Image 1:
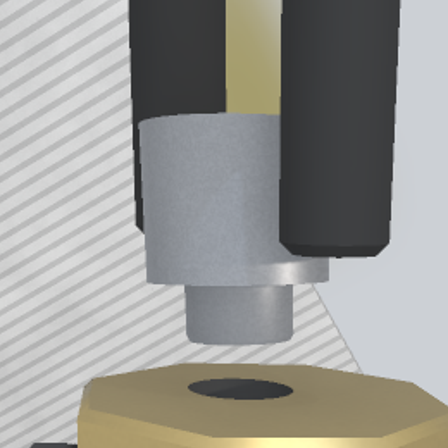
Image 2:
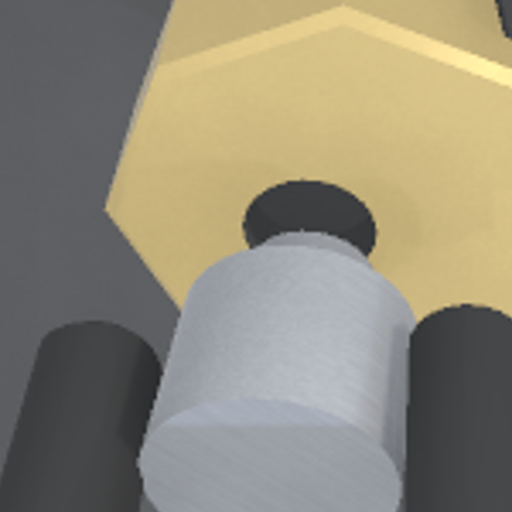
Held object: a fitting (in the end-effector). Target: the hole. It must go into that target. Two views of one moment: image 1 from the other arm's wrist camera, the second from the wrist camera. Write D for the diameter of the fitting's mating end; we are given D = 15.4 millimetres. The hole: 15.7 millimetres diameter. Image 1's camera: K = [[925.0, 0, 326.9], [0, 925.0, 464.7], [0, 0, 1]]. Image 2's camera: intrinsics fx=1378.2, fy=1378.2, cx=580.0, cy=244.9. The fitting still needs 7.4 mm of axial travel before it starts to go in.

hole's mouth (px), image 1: (240, 388)
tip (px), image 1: (240, 339)
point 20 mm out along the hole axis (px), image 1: (244, 250)
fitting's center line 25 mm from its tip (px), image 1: (235, 158)
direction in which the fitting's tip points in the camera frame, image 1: [0.00, 0.97, 0.24]
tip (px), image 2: (311, 278)
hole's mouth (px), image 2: (310, 231)
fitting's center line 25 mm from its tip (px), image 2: (277, 449)
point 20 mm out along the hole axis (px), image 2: (295, 352)
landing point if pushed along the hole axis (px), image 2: (316, 236)
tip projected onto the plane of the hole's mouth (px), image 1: (239, 389)
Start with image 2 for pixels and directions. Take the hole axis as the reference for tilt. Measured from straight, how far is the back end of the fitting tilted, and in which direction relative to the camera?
2°, away from the camera
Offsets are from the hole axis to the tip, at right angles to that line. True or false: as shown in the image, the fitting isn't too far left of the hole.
True
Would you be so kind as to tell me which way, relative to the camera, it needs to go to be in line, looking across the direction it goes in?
Toward the camera
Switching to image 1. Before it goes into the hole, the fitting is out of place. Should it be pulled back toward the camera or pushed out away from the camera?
Pushed out
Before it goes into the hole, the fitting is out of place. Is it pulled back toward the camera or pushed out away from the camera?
Pulled back
